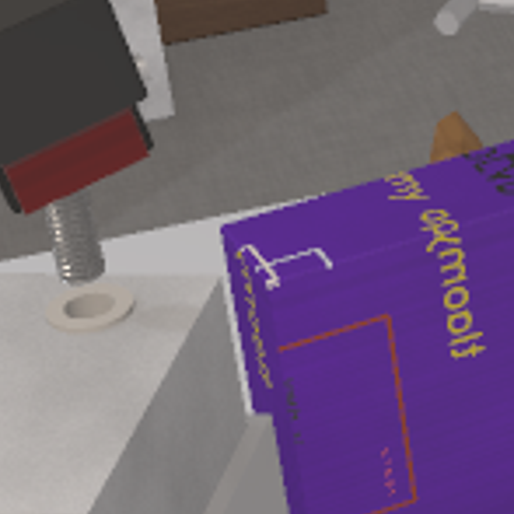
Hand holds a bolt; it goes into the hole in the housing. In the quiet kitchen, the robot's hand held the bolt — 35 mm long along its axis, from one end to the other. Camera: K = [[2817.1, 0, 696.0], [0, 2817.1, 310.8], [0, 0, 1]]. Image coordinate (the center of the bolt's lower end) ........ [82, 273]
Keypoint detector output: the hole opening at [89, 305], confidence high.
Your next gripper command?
It's lined up and straight, so guide it straight in.
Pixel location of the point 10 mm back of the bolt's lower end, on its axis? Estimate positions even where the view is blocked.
[71, 221]
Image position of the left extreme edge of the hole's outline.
[63, 310]
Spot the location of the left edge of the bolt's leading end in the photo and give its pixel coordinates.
[59, 278]
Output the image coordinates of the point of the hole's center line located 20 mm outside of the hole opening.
[67, 201]
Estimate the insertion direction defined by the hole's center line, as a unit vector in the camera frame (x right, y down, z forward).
[0.07, 0.86, 0.51]
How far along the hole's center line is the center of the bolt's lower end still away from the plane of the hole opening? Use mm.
6 mm
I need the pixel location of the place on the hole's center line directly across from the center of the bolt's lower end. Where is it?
[82, 273]
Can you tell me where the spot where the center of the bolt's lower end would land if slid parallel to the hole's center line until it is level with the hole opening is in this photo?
[89, 306]
